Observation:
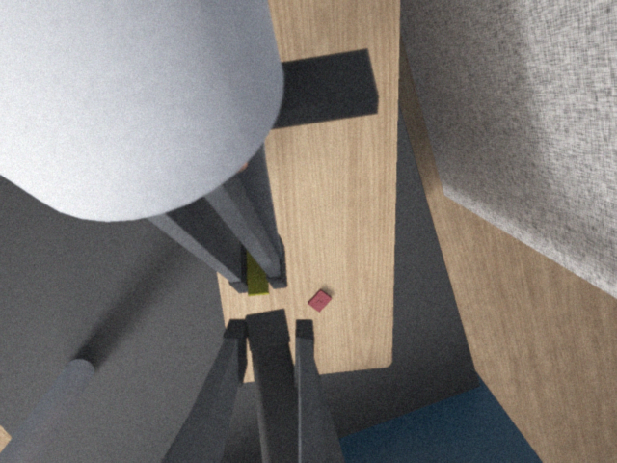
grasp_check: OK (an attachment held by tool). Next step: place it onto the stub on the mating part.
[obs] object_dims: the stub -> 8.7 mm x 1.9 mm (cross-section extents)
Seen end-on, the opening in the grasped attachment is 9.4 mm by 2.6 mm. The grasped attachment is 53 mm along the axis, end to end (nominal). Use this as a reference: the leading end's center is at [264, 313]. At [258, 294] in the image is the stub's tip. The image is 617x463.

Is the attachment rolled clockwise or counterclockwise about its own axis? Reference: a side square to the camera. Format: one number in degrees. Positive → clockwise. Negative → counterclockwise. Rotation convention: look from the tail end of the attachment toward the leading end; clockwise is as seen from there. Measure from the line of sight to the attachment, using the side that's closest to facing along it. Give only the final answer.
6
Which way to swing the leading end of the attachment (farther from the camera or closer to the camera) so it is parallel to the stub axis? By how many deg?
8° farther
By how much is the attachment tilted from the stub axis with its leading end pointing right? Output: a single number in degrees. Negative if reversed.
-7
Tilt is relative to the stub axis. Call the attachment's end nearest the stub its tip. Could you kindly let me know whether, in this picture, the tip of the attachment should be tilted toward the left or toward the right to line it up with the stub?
The tip should be tilted toward the right.
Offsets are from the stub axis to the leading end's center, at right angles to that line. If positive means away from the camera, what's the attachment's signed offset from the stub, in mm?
-5.2 mm
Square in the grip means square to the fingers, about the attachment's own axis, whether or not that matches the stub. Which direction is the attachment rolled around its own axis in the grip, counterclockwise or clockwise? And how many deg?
9° clockwise
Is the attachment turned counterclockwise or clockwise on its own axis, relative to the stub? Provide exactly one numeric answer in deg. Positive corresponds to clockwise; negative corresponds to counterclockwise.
11
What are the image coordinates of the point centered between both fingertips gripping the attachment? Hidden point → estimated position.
[271, 342]
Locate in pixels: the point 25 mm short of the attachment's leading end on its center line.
[275, 379]
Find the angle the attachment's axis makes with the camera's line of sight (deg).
82
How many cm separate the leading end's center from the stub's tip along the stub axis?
0.95 cm
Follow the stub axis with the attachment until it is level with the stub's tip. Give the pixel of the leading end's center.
[263, 290]
